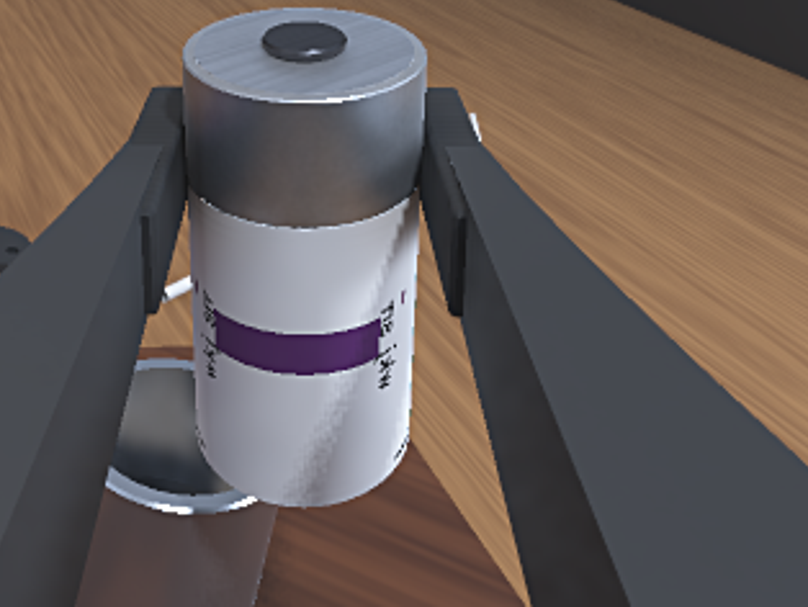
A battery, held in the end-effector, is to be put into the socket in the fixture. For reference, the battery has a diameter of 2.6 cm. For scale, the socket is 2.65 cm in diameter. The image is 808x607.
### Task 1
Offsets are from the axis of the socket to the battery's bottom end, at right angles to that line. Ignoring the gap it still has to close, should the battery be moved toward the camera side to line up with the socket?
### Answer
No
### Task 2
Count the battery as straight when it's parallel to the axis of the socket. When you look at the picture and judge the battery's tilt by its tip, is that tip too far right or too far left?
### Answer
The tip is too far right.
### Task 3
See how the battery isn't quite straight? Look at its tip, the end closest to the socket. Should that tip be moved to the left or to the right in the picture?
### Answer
Left
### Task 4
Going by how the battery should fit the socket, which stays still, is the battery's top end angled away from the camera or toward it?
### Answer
The top end is angled 8 degrees toward the camera.
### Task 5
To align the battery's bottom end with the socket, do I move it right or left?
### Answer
left
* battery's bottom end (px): [302, 422]
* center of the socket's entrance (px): [181, 425]
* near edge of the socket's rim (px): [160, 491]
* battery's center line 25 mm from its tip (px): [303, 248]
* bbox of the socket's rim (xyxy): [86, 367, 273, 495]
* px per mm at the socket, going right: 7.1
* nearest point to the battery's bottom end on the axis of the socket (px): [201, 333]
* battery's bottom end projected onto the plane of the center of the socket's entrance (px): [278, 523]
